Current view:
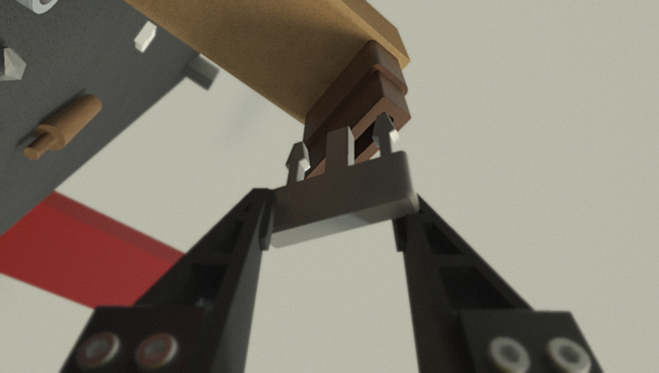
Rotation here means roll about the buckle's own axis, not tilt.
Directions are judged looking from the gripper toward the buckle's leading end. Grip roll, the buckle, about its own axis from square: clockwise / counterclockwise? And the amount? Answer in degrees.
counterclockwise, 23 deg
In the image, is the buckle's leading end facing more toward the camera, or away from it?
away
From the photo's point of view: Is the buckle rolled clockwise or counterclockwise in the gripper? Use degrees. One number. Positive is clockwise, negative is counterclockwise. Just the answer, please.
-23
